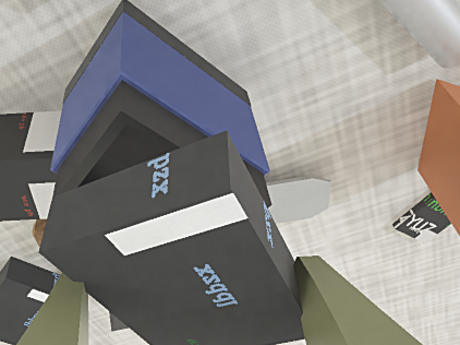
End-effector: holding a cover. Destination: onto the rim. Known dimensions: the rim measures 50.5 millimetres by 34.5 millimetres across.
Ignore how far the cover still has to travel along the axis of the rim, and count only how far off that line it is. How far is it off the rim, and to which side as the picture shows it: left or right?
7 mm to the right

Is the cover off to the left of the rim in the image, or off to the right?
It's off to the right.

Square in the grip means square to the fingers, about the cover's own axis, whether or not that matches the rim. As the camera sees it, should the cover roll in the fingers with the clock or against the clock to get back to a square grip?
with the clock

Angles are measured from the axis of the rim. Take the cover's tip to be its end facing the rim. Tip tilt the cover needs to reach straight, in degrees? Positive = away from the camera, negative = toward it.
+5°

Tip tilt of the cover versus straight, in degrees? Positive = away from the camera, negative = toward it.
-5°

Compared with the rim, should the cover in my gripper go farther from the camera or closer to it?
It should go farther from the camera.

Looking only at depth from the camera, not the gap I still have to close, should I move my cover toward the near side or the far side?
Toward the far side.

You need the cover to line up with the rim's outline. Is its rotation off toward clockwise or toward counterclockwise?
It's off toward clockwise.

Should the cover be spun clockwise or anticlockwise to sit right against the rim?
anticlockwise

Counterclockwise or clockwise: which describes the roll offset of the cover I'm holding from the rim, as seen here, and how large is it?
Clockwise, 25°.

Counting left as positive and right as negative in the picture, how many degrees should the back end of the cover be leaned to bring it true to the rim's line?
-5°
